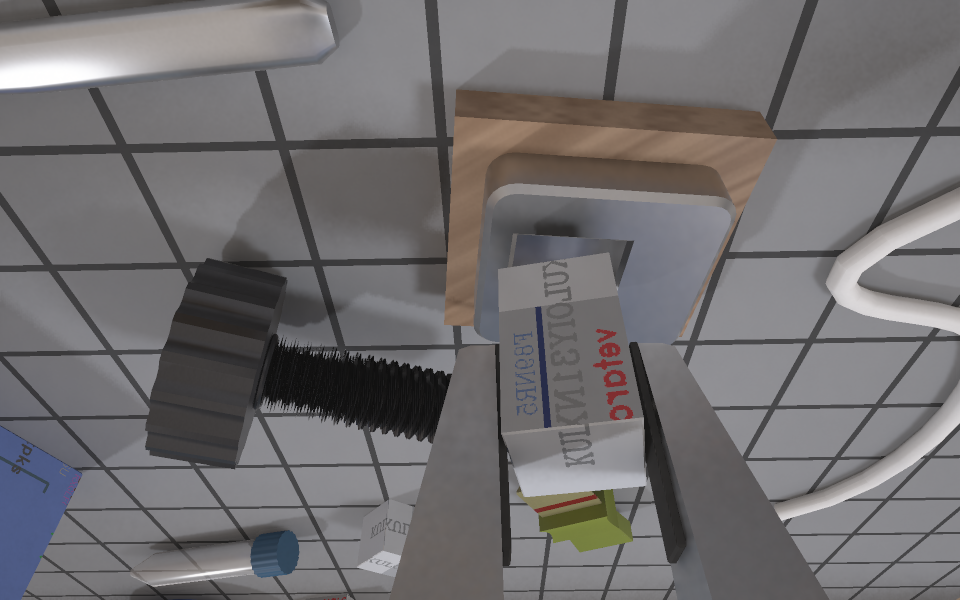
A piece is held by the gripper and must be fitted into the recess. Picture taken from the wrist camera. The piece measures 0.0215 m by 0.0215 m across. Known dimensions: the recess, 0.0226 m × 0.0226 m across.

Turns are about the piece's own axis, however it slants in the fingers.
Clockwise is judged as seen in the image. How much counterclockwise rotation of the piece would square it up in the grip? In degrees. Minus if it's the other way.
-11
